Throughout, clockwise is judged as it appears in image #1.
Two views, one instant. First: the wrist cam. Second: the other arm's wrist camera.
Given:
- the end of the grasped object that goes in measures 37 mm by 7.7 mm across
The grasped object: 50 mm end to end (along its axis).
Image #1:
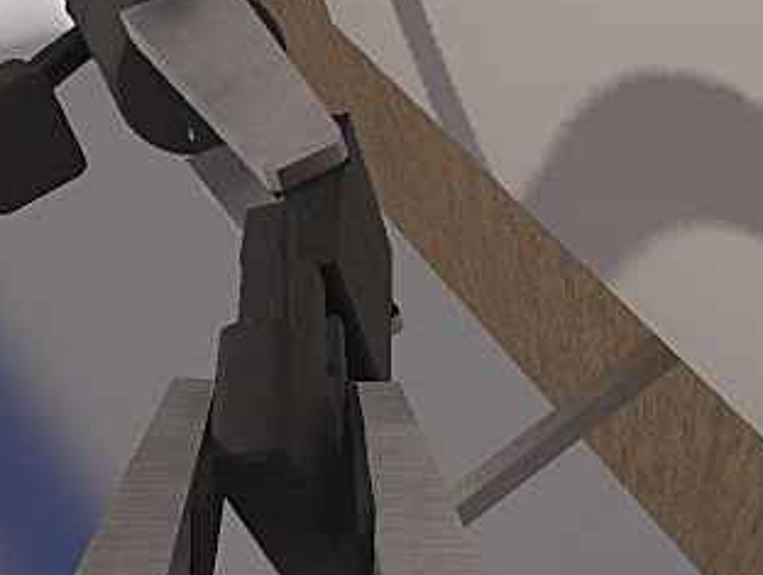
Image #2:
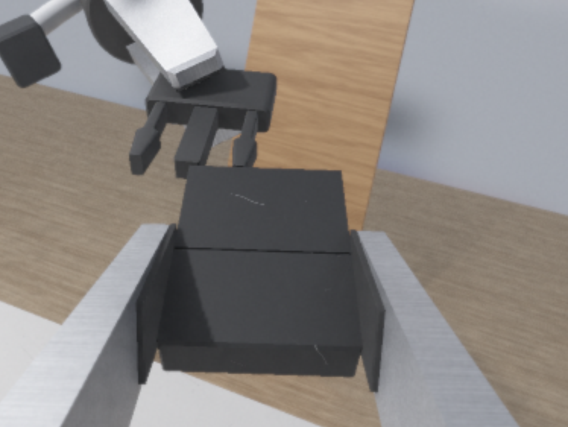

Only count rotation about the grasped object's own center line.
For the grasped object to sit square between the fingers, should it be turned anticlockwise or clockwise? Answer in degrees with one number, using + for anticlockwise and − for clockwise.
-19
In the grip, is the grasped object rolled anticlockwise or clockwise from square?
anticlockwise
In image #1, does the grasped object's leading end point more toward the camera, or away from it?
away
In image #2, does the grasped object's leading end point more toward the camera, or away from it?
toward
